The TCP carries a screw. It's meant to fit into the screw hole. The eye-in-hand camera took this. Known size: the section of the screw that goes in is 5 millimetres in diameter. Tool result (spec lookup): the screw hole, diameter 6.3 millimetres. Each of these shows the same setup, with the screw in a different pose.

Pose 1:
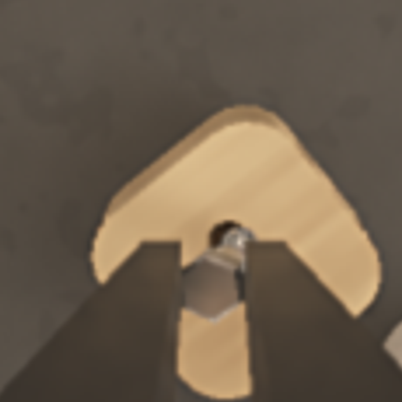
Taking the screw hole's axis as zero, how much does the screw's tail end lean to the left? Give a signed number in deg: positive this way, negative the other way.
+9.6

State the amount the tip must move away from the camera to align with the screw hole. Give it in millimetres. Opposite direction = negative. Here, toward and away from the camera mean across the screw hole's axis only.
-0.2

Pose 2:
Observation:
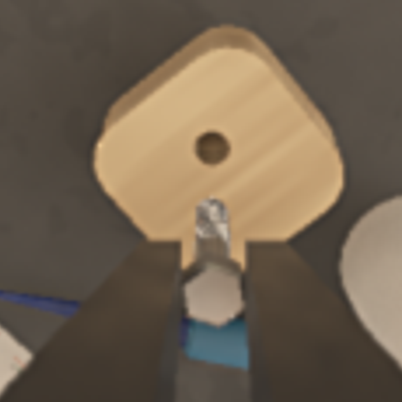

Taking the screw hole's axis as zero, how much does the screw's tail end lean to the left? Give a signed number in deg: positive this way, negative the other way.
-0.5

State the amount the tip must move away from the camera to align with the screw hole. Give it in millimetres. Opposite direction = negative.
-0.5

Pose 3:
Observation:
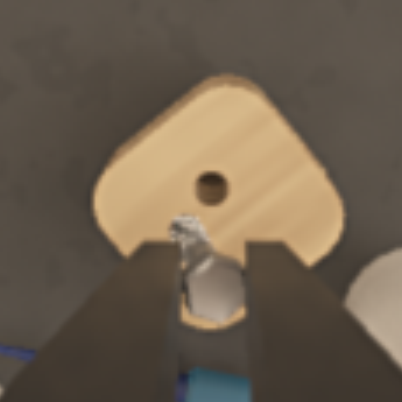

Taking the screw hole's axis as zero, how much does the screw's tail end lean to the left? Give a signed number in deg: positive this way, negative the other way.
-9.5

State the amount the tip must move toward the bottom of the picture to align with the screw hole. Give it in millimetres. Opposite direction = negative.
-0.3
